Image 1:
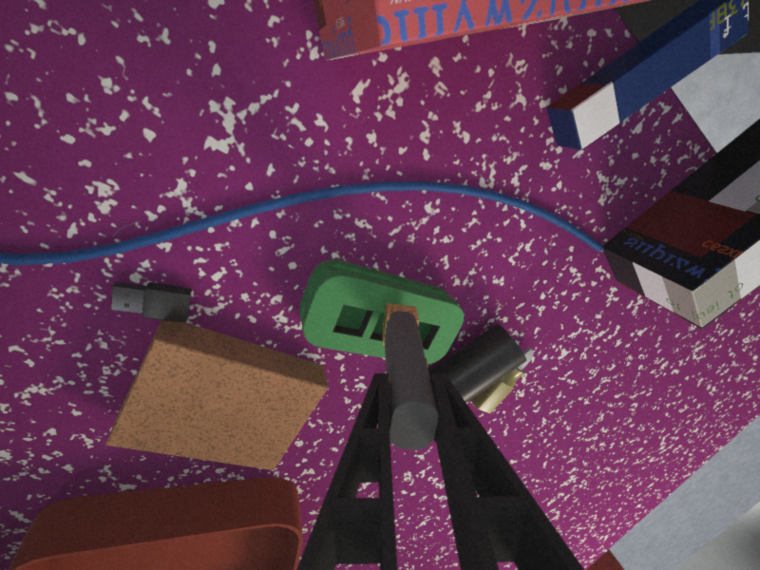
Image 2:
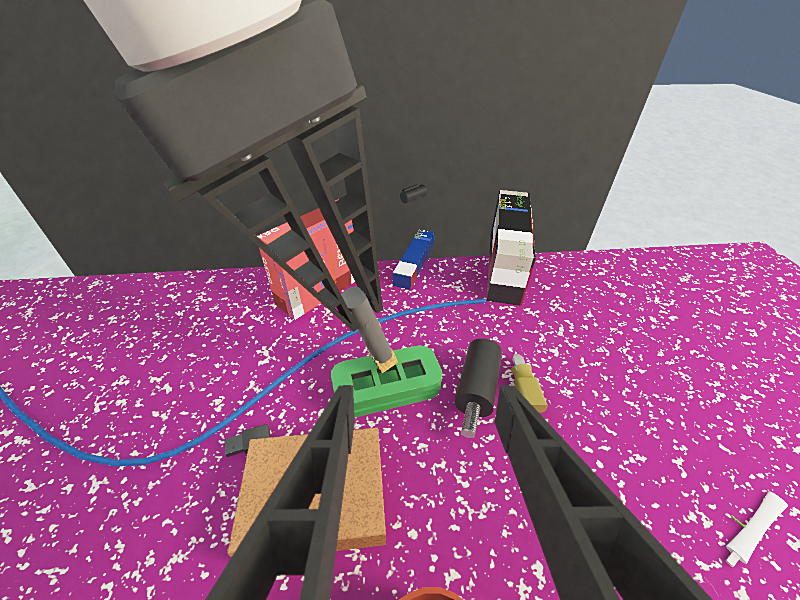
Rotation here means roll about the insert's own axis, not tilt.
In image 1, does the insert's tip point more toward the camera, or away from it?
Away
